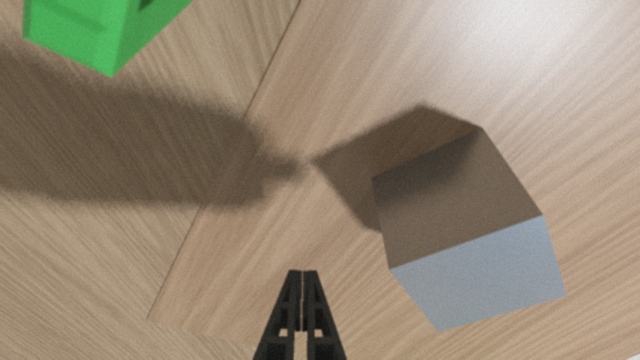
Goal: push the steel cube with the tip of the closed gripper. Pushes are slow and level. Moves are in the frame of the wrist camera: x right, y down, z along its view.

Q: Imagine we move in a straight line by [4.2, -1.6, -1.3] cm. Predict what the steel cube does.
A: It slides, and turns clockwise by about 25° (seen from above).

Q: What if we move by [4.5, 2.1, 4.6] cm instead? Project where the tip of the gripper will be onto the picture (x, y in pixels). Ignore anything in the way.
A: [398, 294]

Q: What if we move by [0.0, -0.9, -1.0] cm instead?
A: [301, 258]
